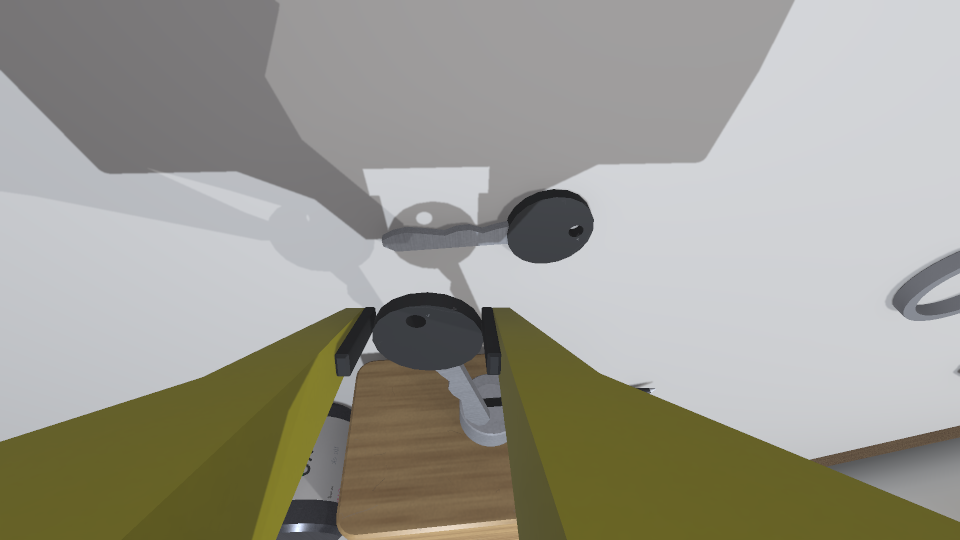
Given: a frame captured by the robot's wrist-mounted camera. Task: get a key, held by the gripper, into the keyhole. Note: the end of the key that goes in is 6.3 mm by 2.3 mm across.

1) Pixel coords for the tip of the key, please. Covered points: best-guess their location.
[481, 421]
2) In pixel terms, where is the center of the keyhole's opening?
[491, 402]
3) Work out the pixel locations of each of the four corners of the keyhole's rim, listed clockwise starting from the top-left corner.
[479, 398], [501, 397], [503, 406], [480, 407]
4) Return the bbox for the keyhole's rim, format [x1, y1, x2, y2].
[479, 397, 503, 407]
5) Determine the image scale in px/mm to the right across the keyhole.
3.2
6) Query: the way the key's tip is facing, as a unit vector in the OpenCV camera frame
[0.26, 0.69, 0.68]
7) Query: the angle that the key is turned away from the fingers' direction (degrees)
64°
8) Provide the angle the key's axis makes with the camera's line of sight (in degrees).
28°
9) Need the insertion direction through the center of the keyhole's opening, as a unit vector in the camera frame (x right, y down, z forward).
[-0.04, 0.69, 0.73]
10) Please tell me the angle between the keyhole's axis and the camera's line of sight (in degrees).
25°
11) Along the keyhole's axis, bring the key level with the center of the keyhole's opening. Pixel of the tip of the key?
[481, 426]
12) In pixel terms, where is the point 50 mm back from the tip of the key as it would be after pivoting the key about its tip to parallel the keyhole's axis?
[491, 317]
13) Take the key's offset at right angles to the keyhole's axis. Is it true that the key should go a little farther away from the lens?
Yes
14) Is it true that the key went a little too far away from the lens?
No
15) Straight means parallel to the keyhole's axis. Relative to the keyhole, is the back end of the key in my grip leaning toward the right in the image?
No
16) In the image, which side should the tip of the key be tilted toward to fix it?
Left
